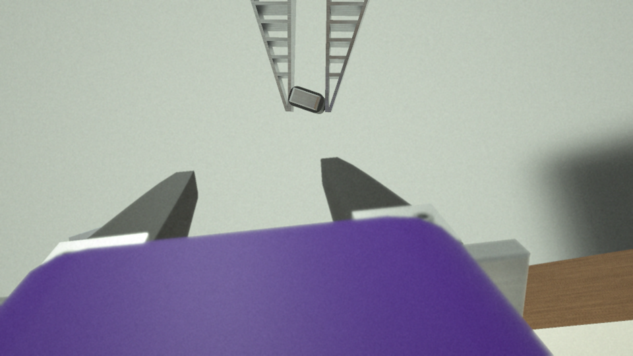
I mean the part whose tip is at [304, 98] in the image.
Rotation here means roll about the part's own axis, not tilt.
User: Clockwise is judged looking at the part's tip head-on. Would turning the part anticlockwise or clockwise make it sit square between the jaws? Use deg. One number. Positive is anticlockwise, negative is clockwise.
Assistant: 18
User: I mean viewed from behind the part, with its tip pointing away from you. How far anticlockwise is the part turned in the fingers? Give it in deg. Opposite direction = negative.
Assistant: 18
